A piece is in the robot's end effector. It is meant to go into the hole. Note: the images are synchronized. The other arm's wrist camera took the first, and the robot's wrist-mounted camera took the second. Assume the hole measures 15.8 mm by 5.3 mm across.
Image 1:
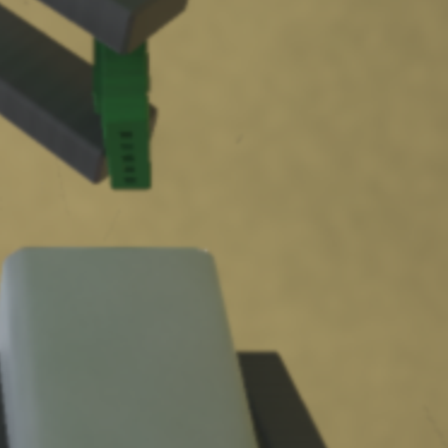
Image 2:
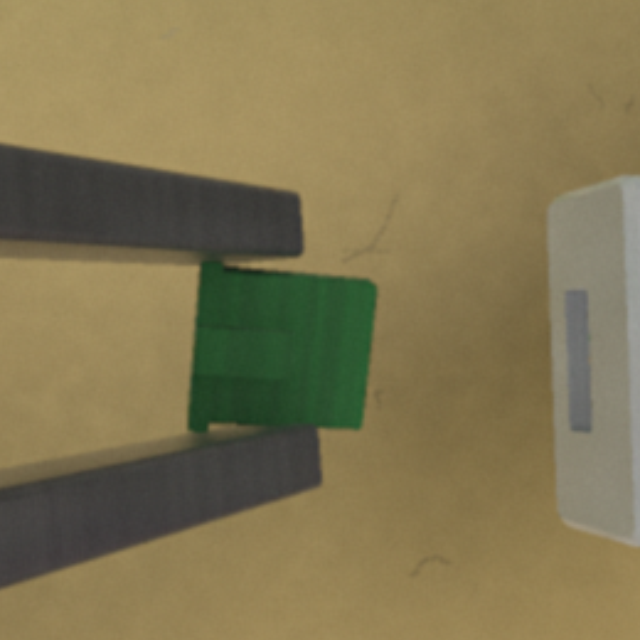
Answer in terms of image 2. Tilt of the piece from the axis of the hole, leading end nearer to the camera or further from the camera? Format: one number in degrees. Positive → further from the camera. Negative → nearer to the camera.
-6
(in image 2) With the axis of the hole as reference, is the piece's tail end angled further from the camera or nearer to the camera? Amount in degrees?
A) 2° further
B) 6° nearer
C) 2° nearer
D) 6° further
D
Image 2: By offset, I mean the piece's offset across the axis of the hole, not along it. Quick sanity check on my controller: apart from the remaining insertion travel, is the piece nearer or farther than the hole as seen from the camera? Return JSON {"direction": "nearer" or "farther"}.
{"direction": "farther"}
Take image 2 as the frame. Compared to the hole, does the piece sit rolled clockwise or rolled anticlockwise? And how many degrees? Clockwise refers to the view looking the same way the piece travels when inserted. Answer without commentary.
clockwise, 12°
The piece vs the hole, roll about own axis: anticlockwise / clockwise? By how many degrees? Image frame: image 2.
clockwise, 12°
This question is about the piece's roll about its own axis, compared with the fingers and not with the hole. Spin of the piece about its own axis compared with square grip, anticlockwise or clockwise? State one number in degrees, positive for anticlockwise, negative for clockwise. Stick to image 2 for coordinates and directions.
-12
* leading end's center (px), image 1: [128, 158]
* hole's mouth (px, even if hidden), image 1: [105, 340]
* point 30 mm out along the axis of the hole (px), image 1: [75, 116]
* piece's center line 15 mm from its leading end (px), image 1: [126, 56]
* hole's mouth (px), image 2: [578, 360]
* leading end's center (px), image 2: [366, 354]
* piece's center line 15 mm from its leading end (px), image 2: [218, 344]
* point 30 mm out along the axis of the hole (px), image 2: [308, 372]
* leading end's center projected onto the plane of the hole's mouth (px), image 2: [556, 347]
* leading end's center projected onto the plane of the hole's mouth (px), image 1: [158, 333]
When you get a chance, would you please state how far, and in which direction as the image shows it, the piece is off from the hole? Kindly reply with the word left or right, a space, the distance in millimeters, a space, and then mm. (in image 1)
right 5.4 mm
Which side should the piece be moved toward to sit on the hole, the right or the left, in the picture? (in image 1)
left
